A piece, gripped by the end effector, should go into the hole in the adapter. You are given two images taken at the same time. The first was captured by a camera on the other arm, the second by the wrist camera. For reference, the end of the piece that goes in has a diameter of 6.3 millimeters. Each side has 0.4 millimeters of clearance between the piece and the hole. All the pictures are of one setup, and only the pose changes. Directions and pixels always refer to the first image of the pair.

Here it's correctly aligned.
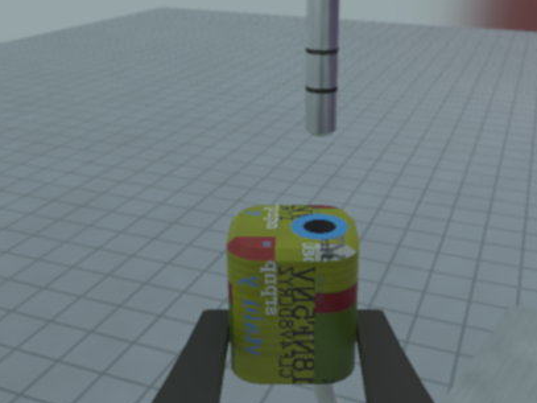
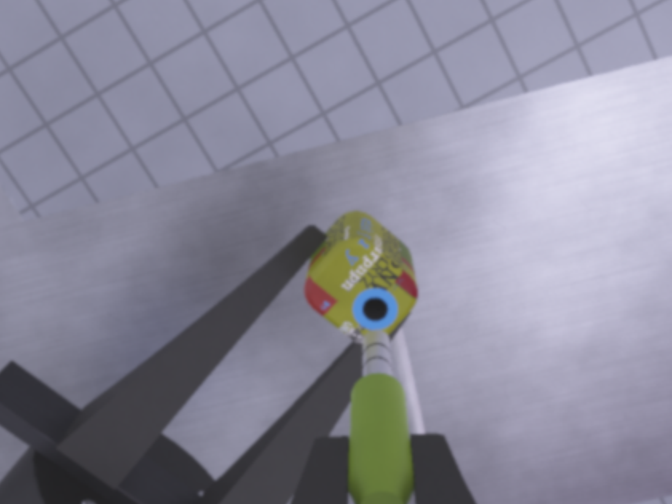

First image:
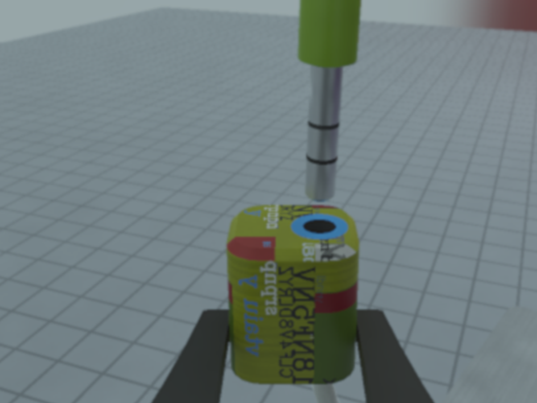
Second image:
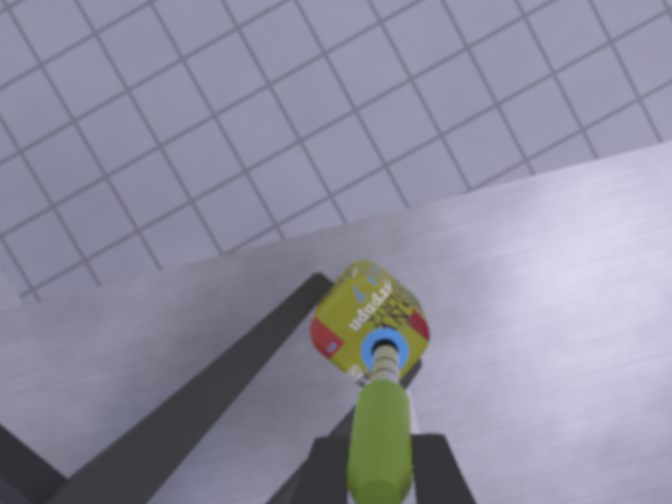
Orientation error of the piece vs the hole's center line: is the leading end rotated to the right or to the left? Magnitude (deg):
Left, 2°

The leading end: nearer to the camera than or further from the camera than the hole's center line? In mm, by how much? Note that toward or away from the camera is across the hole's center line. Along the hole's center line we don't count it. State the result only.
0 mm

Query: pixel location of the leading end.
(319, 196)

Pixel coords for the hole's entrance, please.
(319, 226)

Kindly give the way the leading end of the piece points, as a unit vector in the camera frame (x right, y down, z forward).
[-0.03, 0.90, 0.42]
